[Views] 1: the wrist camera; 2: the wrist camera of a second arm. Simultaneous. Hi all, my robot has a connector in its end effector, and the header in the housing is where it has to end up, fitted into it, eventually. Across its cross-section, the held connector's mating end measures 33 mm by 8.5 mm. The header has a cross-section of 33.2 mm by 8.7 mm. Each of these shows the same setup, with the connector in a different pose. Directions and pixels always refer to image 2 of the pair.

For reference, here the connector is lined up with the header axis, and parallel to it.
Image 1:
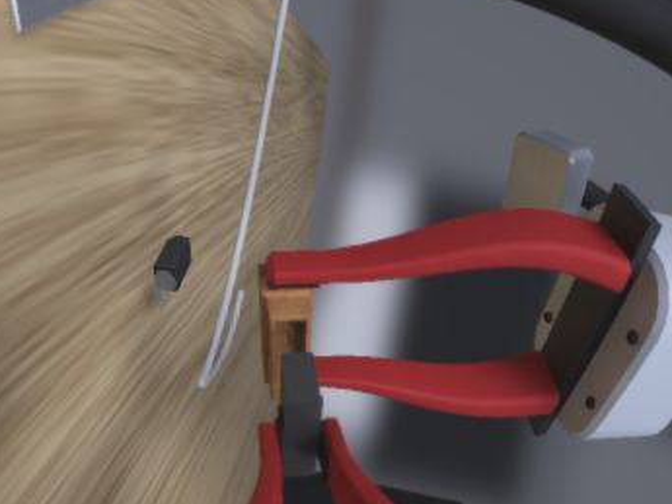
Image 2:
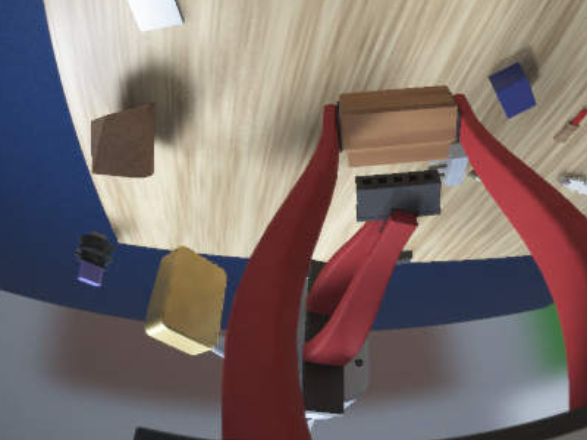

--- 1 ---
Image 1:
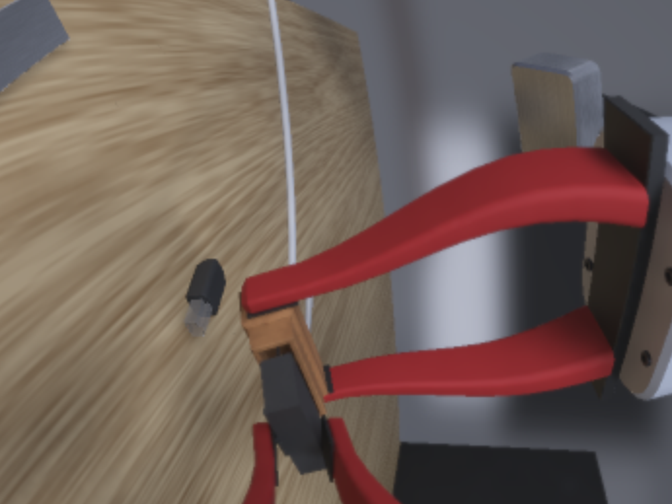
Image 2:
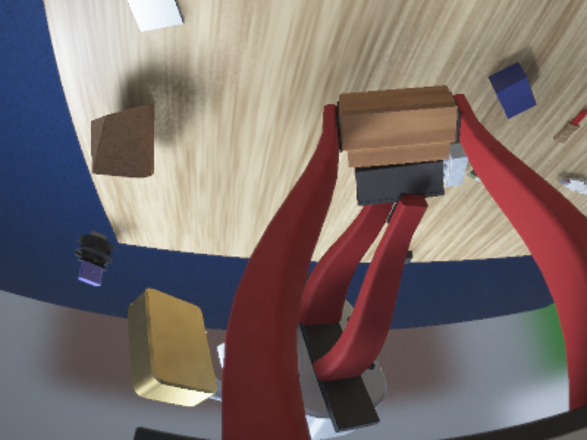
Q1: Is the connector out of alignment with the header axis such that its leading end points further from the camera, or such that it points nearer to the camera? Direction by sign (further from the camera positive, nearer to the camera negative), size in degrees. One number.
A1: -1
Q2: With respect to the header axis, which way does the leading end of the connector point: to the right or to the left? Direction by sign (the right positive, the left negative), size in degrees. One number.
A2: -3
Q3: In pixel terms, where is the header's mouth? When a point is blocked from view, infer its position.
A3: (397, 154)
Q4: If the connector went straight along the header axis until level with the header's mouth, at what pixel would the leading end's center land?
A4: (397, 154)
